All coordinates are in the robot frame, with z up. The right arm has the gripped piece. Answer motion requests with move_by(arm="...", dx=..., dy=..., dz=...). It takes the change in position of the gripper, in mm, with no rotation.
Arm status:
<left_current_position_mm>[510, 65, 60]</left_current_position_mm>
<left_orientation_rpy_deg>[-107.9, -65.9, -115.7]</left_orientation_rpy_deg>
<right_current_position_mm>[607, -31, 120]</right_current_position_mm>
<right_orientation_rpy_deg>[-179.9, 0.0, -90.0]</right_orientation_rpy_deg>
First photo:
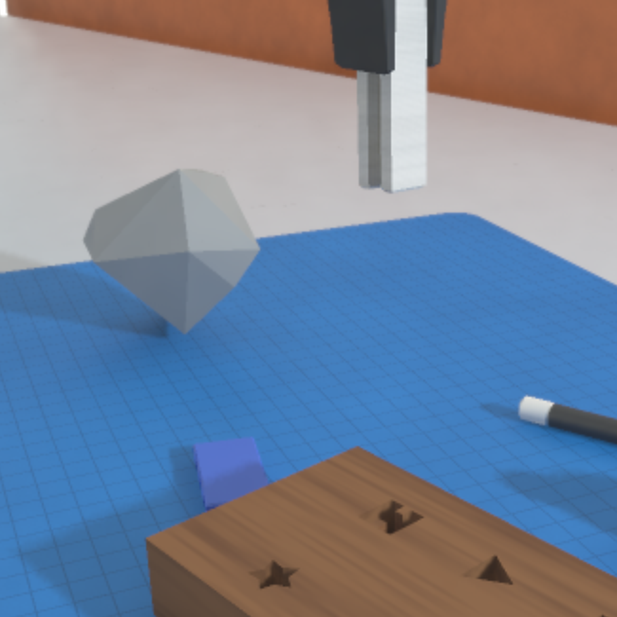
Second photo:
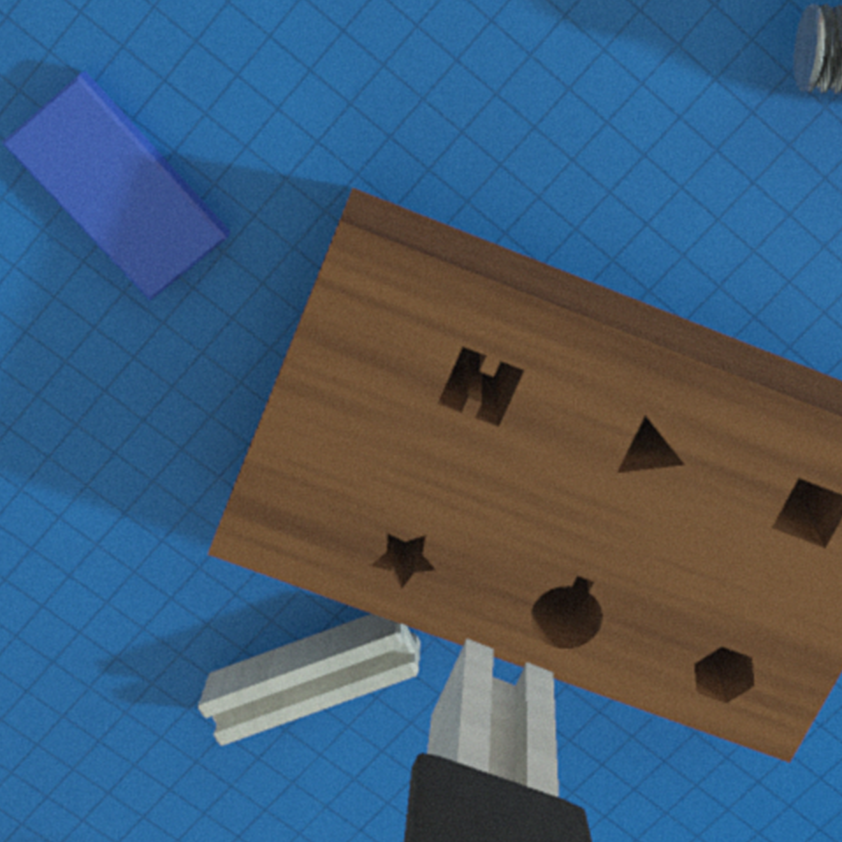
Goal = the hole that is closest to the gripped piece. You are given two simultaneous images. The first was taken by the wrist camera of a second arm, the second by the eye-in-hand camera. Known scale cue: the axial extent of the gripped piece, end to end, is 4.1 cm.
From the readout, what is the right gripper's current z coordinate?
120
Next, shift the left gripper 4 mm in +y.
move_by(arm="left", dx=0, dy=4, dz=0)
